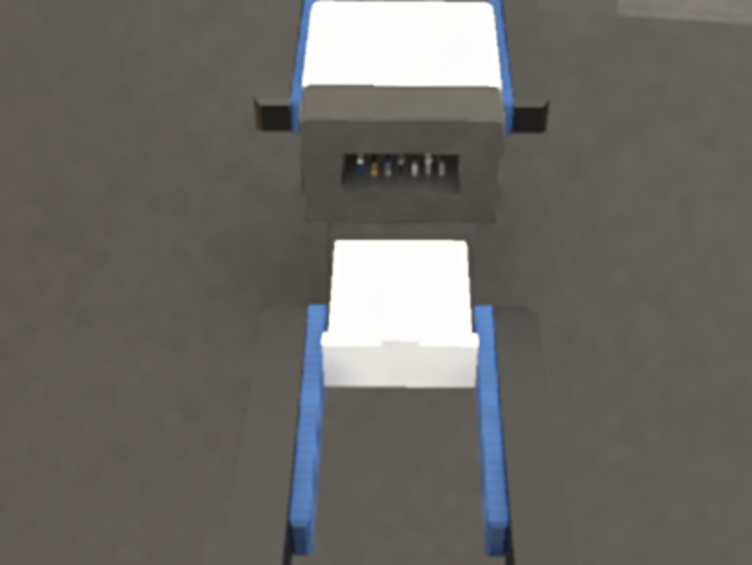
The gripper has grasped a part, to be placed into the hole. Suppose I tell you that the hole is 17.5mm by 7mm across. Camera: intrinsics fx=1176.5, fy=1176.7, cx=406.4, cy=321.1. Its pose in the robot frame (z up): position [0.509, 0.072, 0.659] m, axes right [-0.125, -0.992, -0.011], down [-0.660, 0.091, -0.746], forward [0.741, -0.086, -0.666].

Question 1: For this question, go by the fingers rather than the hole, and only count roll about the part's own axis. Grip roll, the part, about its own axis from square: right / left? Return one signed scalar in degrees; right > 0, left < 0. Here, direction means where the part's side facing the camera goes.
0.0

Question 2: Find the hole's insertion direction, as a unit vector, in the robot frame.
[0.99, -0.13, 0.01]

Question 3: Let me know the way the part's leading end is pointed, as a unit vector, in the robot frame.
[0.99, -0.13, 0.01]

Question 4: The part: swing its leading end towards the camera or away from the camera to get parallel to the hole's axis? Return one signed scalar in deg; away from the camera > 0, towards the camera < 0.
0.0

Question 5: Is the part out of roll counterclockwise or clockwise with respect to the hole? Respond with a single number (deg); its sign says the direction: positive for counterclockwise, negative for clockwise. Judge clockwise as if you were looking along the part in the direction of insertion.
0.0

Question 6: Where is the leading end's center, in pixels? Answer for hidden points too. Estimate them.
(400, 259)

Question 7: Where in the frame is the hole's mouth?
(401, 173)

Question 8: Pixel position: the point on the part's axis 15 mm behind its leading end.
(400, 335)

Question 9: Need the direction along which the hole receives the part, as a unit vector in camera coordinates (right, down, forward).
[0.00, -0.67, 0.74]

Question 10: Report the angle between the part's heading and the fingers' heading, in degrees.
0.0

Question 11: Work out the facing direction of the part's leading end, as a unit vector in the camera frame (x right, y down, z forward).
[0.00, -0.67, 0.74]

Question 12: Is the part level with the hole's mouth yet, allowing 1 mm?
No

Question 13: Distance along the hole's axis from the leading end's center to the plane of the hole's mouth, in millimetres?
19.8 mm

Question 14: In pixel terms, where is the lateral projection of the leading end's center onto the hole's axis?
(400, 259)

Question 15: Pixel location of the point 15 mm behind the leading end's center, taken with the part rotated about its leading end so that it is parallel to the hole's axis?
(400, 335)
